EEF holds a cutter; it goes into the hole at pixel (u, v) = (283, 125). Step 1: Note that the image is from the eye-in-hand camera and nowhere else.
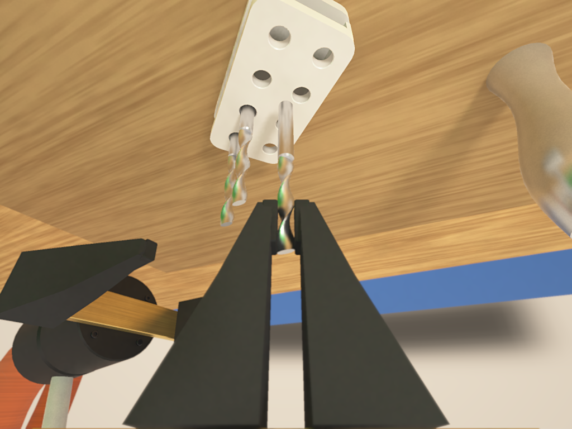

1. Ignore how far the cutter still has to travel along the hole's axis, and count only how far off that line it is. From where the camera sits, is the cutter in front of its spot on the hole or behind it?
in front
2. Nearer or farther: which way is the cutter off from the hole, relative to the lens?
Nearer
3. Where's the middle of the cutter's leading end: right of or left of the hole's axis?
right
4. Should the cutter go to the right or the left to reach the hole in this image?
The left
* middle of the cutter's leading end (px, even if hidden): (285, 105)
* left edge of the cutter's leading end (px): (280, 105)
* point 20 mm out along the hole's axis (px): (283, 146)
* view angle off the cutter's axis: 39 deg
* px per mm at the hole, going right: 1.5
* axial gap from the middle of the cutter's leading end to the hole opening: 10 mm
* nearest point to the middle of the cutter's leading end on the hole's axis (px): (283, 135)
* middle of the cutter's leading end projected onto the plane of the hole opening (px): (285, 94)
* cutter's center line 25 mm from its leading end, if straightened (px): (285, 136)
